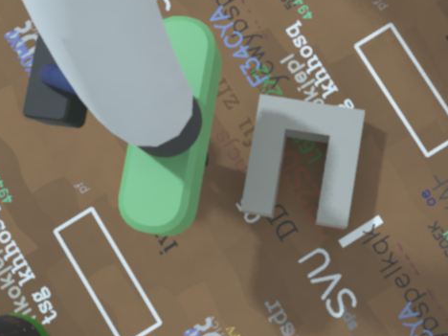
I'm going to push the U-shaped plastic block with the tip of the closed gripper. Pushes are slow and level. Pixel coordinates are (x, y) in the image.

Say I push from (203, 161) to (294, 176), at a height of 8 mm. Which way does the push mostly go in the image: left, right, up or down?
right

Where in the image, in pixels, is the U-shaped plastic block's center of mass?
(304, 156)

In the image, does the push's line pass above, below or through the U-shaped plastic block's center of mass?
Below it

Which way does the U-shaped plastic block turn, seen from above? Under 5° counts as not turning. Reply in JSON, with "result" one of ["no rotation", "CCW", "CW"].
{"result": "CCW"}
